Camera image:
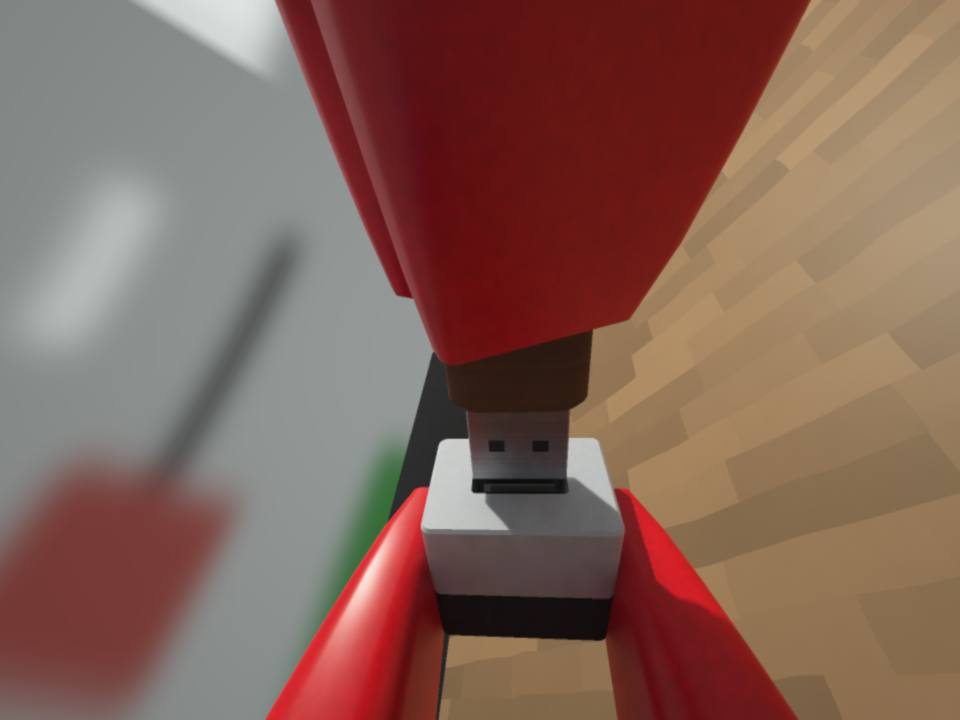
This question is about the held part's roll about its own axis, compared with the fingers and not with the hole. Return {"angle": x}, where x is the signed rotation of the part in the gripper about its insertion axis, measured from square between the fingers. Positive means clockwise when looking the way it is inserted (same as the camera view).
{"angle": 26.0}
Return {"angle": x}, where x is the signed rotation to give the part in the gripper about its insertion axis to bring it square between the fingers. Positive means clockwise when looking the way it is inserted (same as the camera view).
{"angle": -26.0}
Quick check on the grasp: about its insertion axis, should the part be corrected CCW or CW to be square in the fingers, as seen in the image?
CCW
